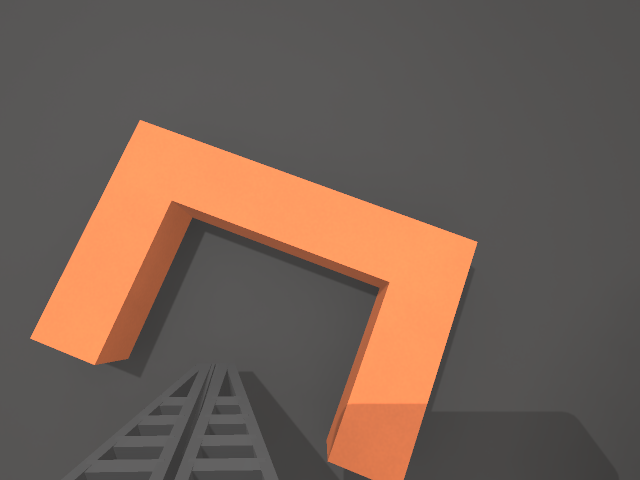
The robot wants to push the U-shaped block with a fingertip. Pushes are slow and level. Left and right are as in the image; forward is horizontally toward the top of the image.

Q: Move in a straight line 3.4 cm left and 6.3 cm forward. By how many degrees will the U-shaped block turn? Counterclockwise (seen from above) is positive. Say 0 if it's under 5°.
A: -32

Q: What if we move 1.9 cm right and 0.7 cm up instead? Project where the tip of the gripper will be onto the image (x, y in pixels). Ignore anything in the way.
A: (291, 383)
